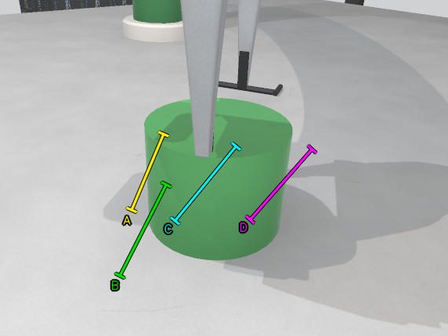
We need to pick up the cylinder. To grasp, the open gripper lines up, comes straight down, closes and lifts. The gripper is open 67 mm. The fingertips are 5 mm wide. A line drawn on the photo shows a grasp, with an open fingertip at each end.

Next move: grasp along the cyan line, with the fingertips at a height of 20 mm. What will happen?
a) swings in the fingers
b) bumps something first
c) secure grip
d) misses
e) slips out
c
